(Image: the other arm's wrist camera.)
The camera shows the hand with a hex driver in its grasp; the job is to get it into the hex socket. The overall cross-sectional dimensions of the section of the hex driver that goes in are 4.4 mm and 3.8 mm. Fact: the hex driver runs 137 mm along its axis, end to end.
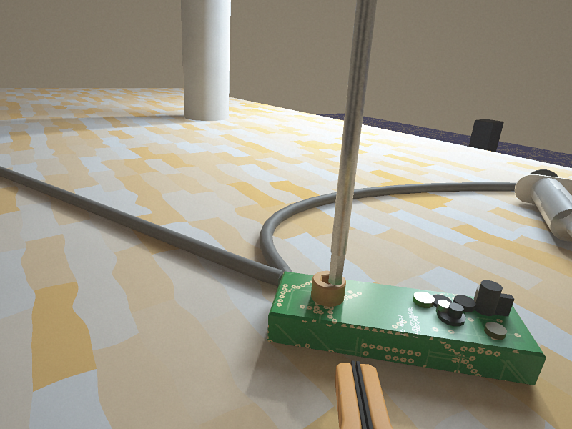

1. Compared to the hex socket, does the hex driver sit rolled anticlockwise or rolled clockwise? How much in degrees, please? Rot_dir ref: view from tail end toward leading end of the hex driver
Hard to tell from this view: somewhere between 12° clockwise and 18° anticlockwise. I'd look again from closer, or from another side.
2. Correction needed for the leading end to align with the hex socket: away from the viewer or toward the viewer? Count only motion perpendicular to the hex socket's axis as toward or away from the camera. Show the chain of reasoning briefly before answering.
Leading end at (335, 282), hex socket at (329, 278)
Gap along the axis ≈ 1.1 mm
Pushed straight in, it lands at (334, 285)
Its miss has a component of 5.4 px toward the viewer
Scale that way ≈ 1.82 px/mm
Offset = 5.4 / 1.82 = 3.0 mm
=> Away
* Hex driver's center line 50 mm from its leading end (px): (354, 105)
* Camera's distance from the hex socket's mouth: 11.3 cm
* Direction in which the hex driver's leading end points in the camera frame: [-0.04, 0.92, 0.38]
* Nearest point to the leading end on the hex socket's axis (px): (329, 275)
